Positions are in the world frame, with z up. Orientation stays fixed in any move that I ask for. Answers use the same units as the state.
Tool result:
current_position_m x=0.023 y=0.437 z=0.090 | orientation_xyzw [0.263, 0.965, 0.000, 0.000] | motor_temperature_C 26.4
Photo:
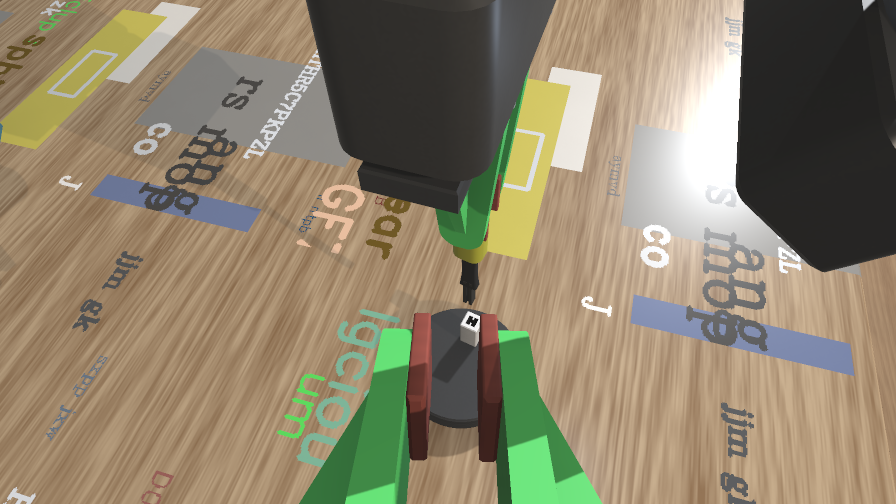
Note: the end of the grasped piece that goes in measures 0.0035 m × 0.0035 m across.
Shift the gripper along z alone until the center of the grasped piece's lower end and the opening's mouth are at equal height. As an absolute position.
x=0.023 y=0.437 z=0.074
